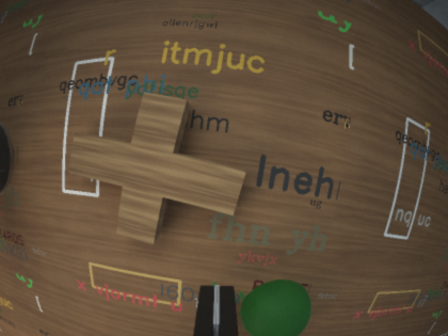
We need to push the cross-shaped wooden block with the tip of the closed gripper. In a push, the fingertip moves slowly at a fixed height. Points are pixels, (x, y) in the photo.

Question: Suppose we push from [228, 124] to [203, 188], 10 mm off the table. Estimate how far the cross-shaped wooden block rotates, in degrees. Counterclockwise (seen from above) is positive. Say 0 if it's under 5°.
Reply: -23
